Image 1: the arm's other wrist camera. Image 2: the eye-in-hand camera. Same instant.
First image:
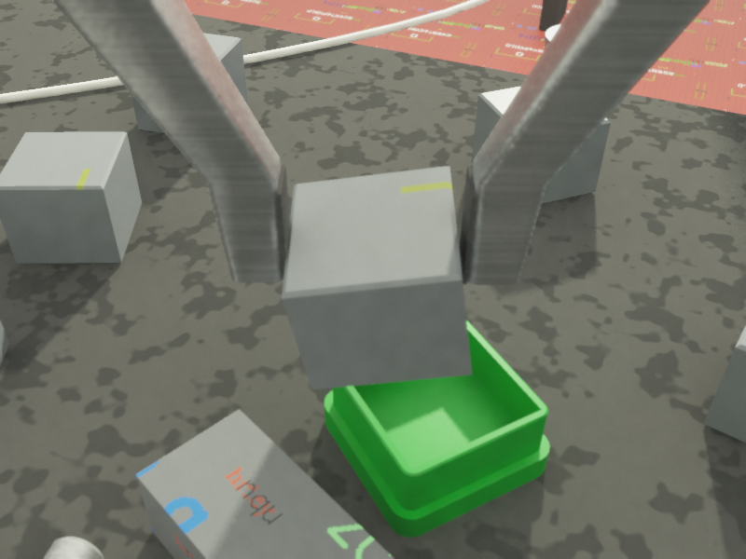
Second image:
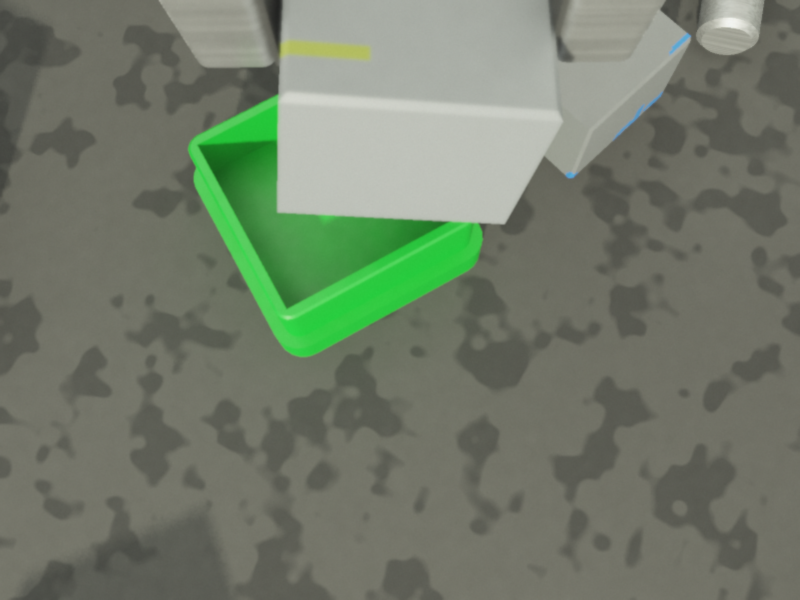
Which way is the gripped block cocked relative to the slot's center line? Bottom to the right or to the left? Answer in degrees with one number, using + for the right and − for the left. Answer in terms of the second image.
-10
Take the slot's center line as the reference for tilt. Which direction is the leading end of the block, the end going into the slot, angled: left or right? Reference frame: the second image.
left
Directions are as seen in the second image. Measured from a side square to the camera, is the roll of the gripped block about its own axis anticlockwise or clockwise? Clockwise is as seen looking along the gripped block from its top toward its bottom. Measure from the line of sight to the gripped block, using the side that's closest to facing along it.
anticlockwise
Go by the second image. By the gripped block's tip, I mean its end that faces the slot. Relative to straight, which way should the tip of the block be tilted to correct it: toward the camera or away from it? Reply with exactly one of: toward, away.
away
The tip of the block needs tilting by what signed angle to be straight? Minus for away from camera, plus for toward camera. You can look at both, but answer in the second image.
-4°
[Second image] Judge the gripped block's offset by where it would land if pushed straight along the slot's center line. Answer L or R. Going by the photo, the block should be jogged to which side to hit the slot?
L
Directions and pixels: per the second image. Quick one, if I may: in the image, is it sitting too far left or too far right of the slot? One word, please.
right
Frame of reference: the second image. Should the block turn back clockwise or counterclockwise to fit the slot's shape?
counterclockwise
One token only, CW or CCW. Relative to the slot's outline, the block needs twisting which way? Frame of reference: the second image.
CCW
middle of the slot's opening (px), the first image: (437, 386)
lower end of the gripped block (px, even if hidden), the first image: (390, 324)
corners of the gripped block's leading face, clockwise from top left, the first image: (323, 281), (456, 266), (467, 374), (317, 388)
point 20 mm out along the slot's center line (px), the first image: (443, 318)
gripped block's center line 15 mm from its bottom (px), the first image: (379, 271)
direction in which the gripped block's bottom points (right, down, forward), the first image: [0.15, 0.69, 0.70]
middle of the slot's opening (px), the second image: (329, 178)
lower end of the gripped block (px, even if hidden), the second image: (391, 122)
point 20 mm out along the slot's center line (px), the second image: (314, 119)
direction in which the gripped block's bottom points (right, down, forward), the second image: [-0.13, 0.35, 0.93]
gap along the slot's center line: 18.5 mm
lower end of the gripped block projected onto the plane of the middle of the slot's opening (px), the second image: (395, 176)
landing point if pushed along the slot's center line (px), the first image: (388, 386)
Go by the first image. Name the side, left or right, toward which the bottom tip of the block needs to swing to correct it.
left
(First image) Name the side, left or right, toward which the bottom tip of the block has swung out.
right
